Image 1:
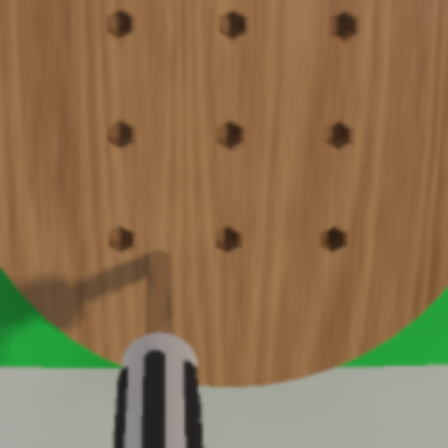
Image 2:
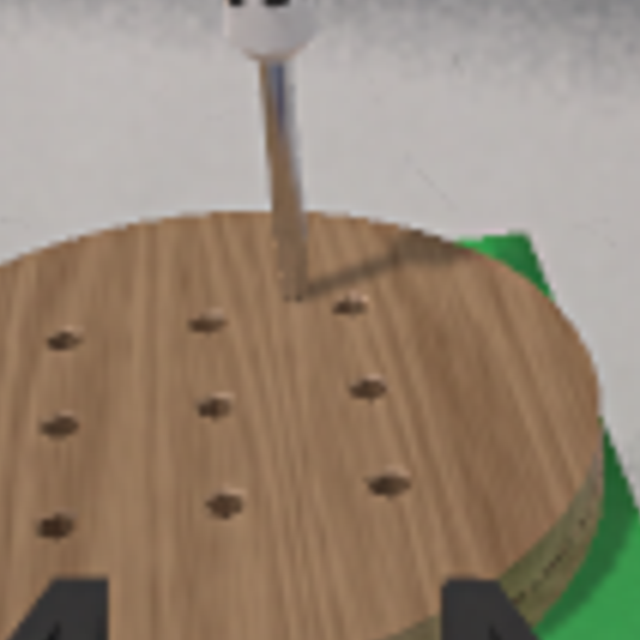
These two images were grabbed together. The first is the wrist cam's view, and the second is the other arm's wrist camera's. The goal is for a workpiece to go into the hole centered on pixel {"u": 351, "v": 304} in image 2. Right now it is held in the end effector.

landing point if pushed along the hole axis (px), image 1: (160, 260)
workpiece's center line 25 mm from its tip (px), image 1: (159, 317)
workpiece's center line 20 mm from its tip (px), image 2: (284, 176)
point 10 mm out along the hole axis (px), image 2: (346, 246)
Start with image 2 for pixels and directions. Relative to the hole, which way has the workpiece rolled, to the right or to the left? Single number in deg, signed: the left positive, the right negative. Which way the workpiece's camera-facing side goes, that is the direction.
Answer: 0
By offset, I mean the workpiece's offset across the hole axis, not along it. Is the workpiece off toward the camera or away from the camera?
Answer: away from the camera
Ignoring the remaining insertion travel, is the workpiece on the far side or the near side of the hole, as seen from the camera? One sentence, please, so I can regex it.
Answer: It is on the far side.
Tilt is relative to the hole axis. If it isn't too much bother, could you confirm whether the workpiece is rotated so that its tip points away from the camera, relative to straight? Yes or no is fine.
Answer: No
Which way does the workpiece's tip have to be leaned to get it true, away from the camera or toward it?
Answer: Away
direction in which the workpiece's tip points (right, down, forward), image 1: [-0.01, -0.30, 0.95]
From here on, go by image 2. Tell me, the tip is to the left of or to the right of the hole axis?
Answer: left
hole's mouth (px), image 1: (120, 240)
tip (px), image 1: (160, 260)
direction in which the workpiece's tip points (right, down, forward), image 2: [0.08, 0.94, 0.34]
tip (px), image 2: (295, 295)
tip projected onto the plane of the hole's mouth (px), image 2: (295, 296)
